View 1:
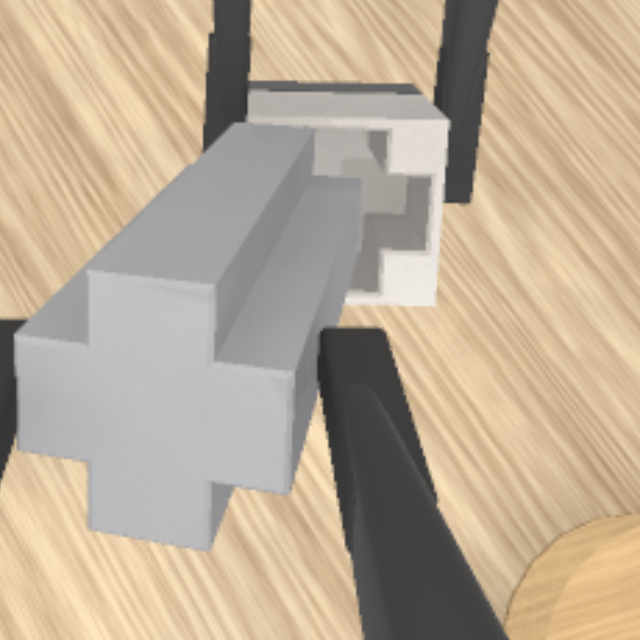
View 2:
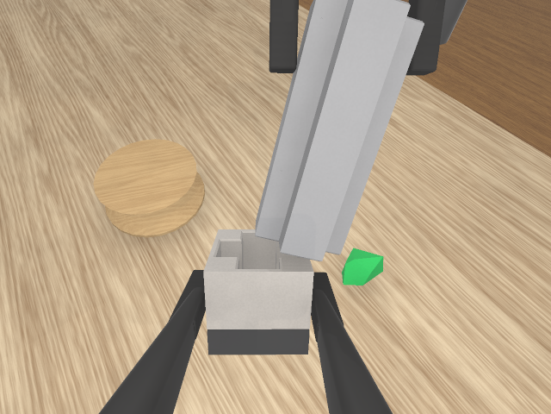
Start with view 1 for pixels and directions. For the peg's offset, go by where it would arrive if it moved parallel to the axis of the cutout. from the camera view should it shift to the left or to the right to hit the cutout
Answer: to the right
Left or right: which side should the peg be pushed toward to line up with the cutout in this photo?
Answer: right
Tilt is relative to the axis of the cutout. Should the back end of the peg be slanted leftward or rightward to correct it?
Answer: It should be slanted rightward.
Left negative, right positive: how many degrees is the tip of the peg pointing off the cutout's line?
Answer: 12.6°
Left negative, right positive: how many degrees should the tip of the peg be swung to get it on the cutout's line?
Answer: -12.6°
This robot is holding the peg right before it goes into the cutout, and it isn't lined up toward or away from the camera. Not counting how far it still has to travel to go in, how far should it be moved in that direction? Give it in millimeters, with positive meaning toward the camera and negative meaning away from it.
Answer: -7.1 mm
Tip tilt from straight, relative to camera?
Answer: 4.5° away from the camera.
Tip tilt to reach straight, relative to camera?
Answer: 4.5° toward the camera.
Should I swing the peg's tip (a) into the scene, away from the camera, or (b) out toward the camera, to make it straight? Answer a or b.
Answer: b
